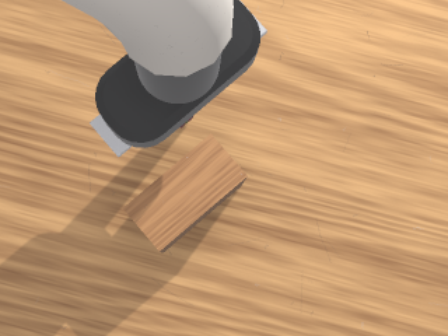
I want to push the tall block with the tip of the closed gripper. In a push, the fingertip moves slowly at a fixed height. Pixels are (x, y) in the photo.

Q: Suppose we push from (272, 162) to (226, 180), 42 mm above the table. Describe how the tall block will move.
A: It slides along with almost no turn.

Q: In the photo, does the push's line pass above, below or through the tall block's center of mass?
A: Through it

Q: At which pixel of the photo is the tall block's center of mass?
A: (185, 196)

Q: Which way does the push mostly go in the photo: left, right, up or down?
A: left
